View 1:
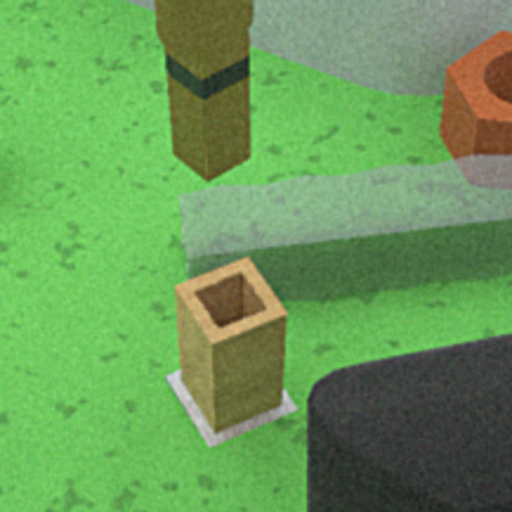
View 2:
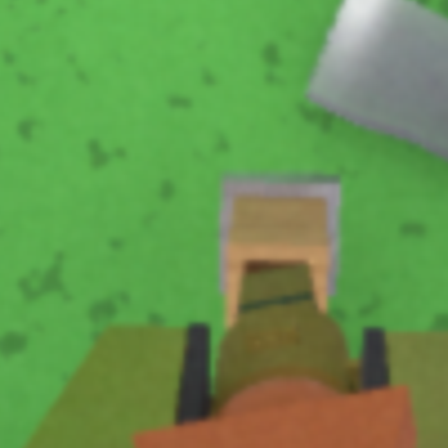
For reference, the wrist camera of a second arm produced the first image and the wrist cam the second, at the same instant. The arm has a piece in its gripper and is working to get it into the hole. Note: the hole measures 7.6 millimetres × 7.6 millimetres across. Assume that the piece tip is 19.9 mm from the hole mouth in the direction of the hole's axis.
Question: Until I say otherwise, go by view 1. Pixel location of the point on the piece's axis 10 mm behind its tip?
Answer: (208, 86)

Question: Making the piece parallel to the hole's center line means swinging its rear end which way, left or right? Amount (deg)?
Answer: 1° right

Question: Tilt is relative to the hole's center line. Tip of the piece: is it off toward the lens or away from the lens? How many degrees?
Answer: Toward the lens, 4°

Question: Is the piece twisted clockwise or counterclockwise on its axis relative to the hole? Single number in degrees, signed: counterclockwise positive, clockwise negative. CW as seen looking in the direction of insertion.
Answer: +12

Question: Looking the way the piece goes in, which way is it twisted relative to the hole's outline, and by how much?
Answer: Counterclockwise, 12°

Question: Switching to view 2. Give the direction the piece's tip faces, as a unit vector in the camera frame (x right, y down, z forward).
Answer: [-0.03, -0.27, 0.96]

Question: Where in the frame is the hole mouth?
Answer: (277, 293)

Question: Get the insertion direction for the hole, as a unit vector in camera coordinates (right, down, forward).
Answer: [-0.01, -0.34, 0.94]

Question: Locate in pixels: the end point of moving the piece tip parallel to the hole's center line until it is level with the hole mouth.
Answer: (282, 244)

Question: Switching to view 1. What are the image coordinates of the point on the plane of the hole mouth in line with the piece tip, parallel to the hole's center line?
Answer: (214, 270)

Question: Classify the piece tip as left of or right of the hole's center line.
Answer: Left

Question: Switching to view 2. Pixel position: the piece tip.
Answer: (280, 302)

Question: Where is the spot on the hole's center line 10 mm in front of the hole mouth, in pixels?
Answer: (275, 323)

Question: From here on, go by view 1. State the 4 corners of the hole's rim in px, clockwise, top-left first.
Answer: (193, 290), (241, 271), (267, 308), (218, 328)

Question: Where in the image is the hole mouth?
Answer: (230, 299)

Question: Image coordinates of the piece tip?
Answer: (211, 157)

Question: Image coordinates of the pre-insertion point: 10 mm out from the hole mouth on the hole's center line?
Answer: (230, 247)

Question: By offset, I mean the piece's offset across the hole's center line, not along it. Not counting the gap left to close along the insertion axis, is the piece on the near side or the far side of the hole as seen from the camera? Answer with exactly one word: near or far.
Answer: far

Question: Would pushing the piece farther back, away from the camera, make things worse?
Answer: Yes
